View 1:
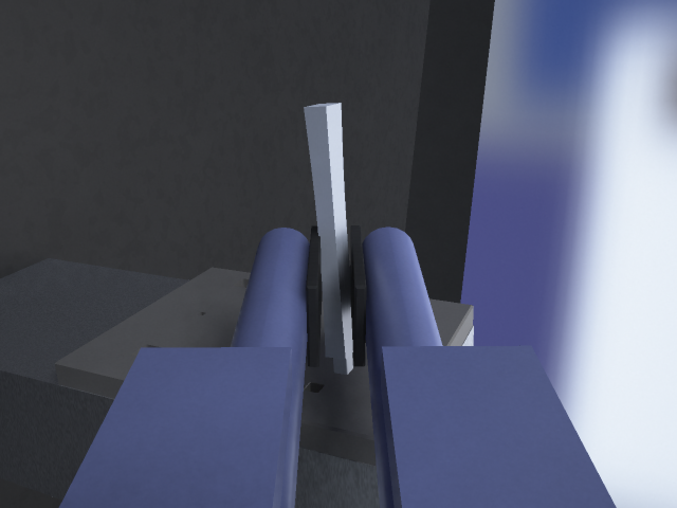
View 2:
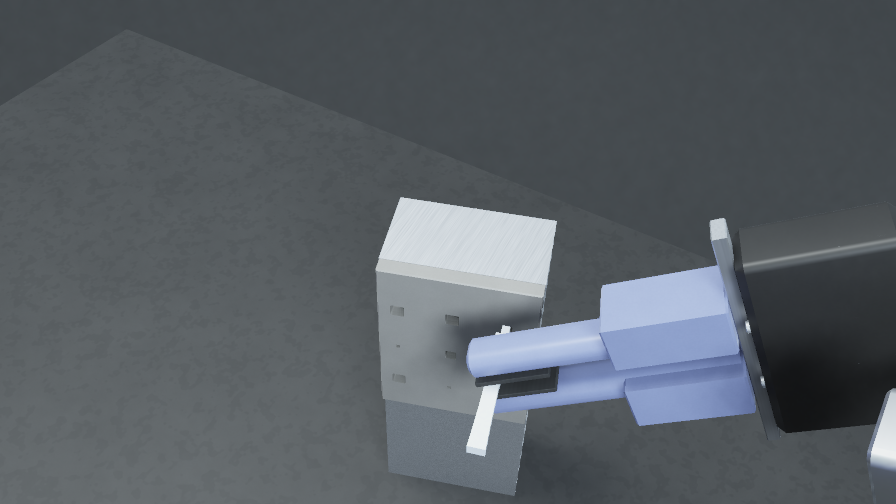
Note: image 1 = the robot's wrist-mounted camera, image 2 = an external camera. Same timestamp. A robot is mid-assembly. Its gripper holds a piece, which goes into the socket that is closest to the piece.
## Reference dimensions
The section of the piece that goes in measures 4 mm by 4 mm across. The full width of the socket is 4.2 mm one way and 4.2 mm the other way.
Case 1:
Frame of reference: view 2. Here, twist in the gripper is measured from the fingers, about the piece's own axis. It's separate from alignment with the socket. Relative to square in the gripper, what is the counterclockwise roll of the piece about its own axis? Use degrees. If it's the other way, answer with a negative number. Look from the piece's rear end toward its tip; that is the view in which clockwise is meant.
-25
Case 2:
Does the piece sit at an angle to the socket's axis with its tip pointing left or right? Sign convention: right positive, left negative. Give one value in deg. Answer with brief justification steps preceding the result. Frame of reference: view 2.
Tip at (506,328)
50 mm back along its center line: (484,415)
If it were straight, that would be at (489,412)
The difference has a component of 4.2 px left
At about 2.25 px/mm, that's 4.2 / 2.25 = 1.9 mm
Its rear end leans asin(1.9 / 50) = 2° that way, so its tip points right
Answer: 2
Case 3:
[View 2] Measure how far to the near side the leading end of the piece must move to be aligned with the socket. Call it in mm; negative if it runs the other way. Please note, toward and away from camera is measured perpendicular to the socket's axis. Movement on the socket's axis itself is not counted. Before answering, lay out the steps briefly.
View 2: tip at (506,328), socket at (507,329)
View 1: tip at (343,370), socket at (314,387)
Let g be the gap along the axis, d the offset away from view 2's camera, and s the offset to the right in view 2
s ≈ -0.6 mm
In view 2 it looks -0.4 mm out along the axis: 0.77 g + 0.64 d = -0.4
In view 1 it looks 8.0 mm across the axis (right is positive): -0.86 d - 0.52 s = 8.0
Solving: g = 6.9 mm, d = -8.9 mm
Answer: -8.9
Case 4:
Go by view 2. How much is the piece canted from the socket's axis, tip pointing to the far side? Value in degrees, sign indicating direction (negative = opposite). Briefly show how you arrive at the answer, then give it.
Tip at (506,328)
50 mm back along its center line: (484,415)
If it were straight, that would be at (489,412)
The difference has a component of 4.1 px to the far side
At about 1.29 px/mm, that's 4.1 / 1.29 = 3.2 mm
Its rear end leans asin(3.2 / 50) = 4° that way, so its tip points to the near side
Answer: -4
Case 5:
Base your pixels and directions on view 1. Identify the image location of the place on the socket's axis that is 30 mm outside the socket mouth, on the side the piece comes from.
(308,285)
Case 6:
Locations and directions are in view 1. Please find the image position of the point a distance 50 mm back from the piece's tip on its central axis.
(328,182)
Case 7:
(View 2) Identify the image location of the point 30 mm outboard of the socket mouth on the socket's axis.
(498,377)
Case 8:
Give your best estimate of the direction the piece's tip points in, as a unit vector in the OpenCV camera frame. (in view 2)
[0.23, -0.73, 0.64]
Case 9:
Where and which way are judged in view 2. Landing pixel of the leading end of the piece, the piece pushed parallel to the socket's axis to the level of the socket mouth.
(508,317)
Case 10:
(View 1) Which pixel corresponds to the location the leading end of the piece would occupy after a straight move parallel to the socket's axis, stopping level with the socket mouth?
(344,393)
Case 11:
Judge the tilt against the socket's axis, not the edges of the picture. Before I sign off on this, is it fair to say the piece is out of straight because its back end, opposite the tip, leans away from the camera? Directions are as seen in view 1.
Yes
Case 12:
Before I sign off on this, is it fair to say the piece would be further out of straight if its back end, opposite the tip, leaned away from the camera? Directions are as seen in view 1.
Yes
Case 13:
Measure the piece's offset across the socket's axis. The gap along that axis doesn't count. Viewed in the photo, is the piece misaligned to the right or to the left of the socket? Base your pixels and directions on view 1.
Right
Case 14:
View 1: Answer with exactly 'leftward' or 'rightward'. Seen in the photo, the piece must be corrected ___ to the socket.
leftward
